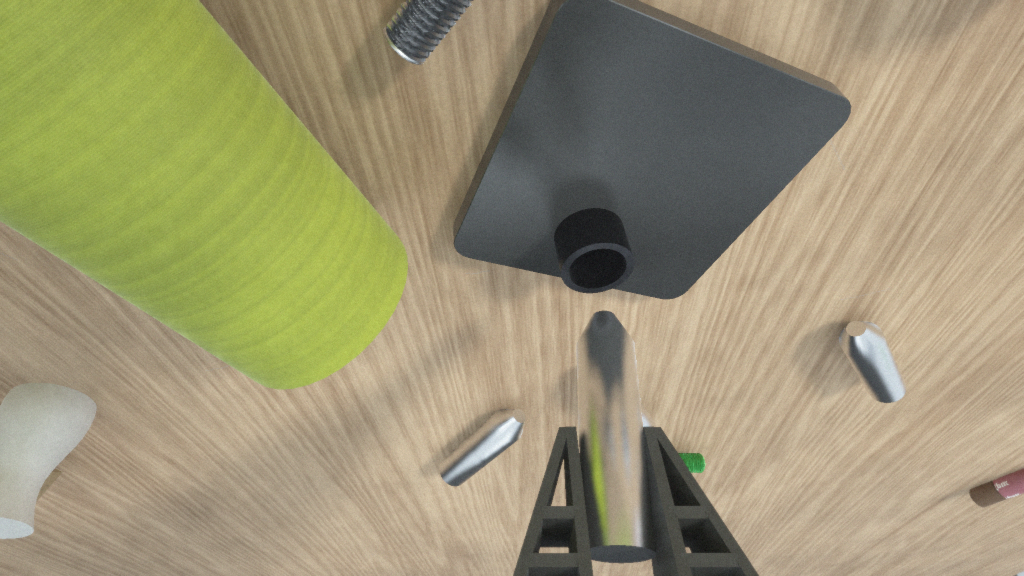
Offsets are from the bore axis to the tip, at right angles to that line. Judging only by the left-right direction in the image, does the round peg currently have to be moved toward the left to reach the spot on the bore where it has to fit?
No

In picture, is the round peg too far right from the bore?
No

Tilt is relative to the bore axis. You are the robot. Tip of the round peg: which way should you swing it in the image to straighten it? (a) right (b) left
b

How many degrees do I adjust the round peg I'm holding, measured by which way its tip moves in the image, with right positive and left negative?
-8°

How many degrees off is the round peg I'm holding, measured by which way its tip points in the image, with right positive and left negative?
8°

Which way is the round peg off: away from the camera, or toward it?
away
